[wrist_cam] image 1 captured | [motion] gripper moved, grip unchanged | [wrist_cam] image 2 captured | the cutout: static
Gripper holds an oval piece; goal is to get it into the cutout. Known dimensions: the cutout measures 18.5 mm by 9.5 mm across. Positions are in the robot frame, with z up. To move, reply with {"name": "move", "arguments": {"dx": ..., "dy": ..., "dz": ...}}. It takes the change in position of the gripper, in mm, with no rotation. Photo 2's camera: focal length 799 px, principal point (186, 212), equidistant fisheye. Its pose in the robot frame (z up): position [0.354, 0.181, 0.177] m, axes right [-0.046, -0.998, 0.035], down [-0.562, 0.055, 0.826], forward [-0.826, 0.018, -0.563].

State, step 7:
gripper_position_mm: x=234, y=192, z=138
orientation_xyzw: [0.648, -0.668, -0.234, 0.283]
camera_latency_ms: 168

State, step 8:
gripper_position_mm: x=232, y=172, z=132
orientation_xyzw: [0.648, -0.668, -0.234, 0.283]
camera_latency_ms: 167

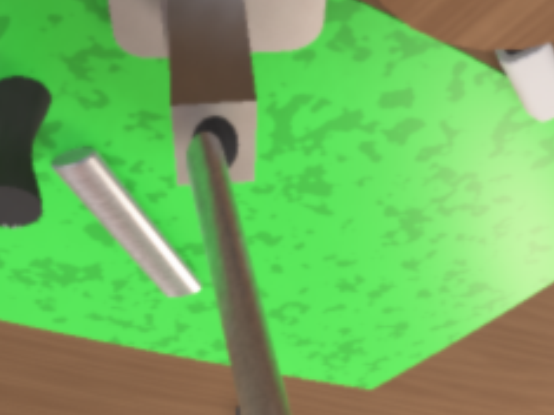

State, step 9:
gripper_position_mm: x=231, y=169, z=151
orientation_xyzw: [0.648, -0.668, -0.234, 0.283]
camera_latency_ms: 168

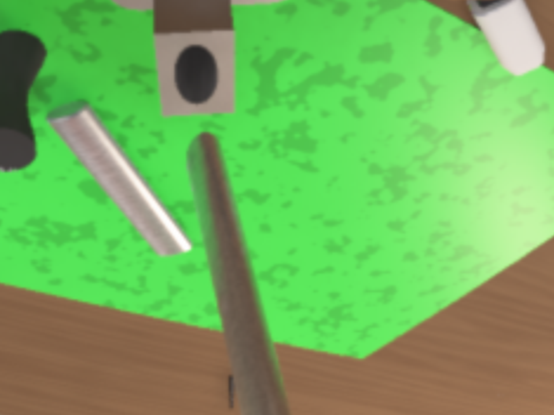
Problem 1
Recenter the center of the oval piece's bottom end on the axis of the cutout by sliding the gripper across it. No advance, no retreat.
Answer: {"name": "move", "arguments": {"dx": -1, "dy": 1, "dz": 0}}
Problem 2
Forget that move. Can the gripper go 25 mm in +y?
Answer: {"name": "move", "arguments": {"dx": 0, "dy": 25, "dz": 0}}
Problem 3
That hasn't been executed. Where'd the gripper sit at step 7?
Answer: x=234, y=192, z=138
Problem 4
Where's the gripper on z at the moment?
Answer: 151 mm
